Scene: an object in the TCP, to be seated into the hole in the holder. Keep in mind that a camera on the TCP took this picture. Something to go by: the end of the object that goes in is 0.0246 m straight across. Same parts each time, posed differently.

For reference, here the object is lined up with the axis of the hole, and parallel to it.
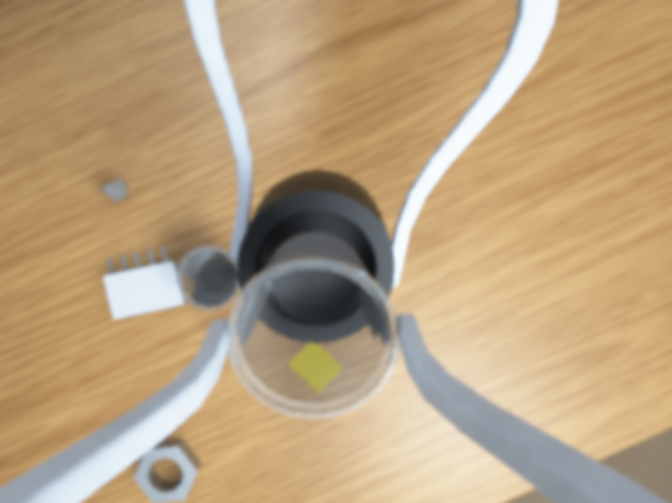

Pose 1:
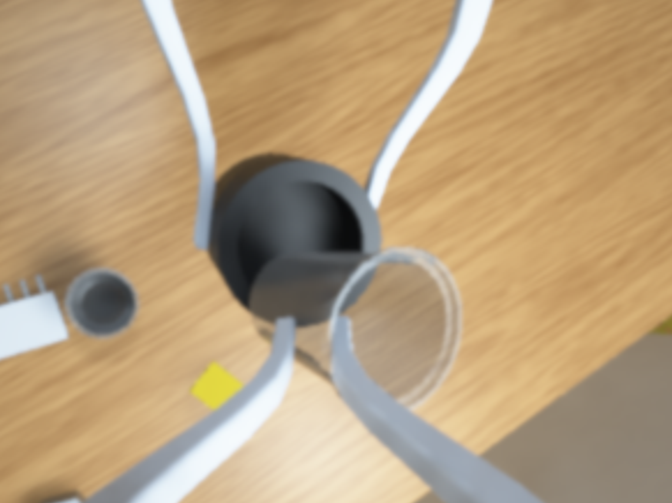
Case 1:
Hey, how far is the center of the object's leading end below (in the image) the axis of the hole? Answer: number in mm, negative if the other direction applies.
+12.7
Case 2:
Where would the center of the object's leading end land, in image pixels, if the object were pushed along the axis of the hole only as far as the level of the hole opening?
[290, 297]
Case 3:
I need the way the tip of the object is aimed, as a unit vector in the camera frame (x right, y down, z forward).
[-0.52, -0.17, 0.83]

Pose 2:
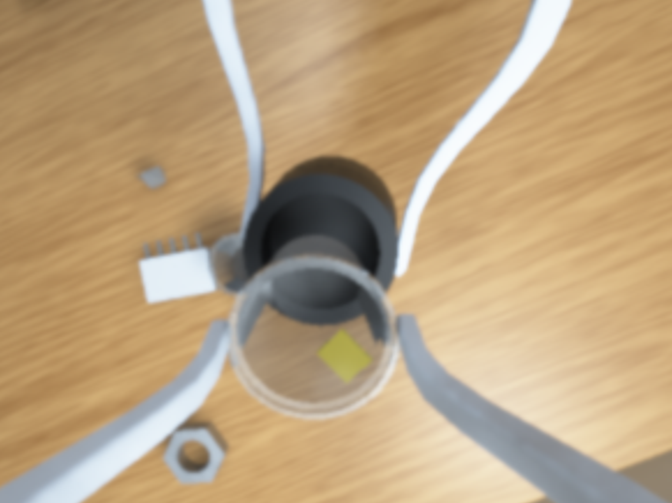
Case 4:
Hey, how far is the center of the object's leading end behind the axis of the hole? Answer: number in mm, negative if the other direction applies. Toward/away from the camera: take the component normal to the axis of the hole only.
+4.2
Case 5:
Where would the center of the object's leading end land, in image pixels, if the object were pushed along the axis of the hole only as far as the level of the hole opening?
[319, 269]
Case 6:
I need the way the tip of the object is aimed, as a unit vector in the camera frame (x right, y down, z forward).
[0.04, -0.33, 0.94]

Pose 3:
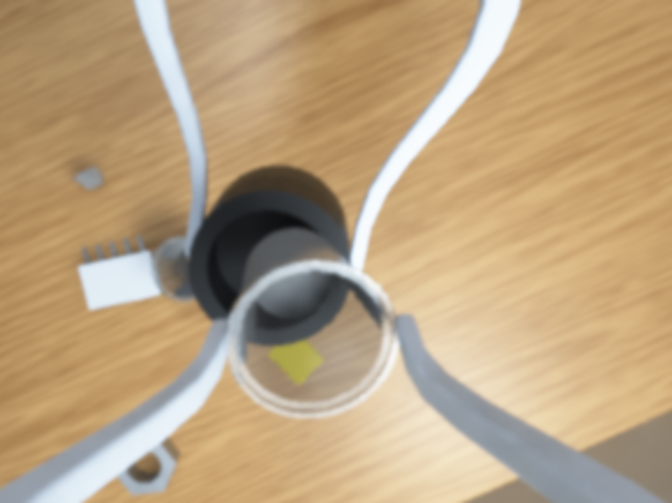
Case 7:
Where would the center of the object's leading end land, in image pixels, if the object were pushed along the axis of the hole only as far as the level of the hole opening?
[293, 273]
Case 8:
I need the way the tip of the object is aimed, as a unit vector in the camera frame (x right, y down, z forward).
[-0.11, -0.38, 0.92]
